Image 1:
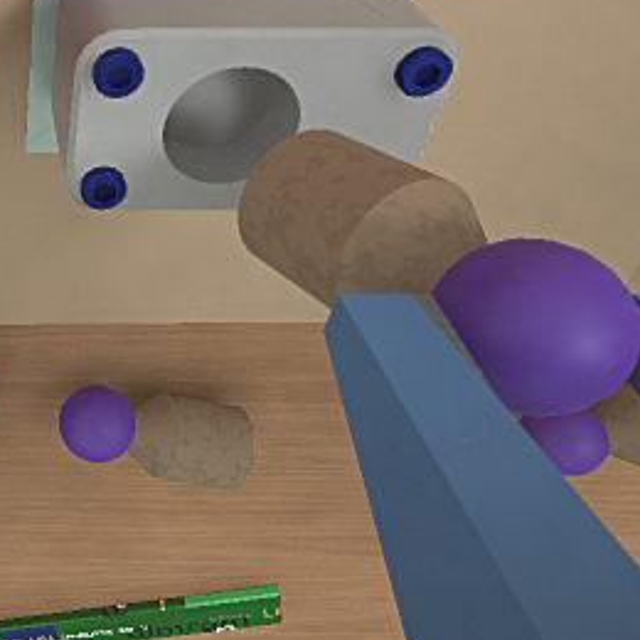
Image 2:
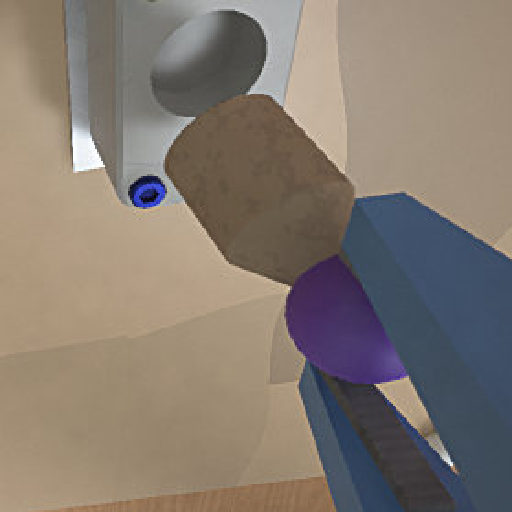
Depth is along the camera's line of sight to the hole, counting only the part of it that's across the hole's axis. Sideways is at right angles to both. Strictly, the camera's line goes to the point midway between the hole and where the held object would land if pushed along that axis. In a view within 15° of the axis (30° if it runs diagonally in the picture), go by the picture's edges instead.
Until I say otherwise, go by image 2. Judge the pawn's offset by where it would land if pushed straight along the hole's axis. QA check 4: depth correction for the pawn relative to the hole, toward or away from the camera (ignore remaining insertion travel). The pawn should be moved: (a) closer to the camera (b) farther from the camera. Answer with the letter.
a

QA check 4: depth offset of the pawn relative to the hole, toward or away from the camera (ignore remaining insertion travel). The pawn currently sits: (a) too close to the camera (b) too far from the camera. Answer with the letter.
b

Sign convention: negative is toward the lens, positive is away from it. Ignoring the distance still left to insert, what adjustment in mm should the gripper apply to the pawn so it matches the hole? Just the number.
-3

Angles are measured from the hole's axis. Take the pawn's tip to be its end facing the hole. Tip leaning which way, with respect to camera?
Toward the camera.

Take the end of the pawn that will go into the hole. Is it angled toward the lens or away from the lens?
Toward the lens

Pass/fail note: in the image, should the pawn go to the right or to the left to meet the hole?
To the right
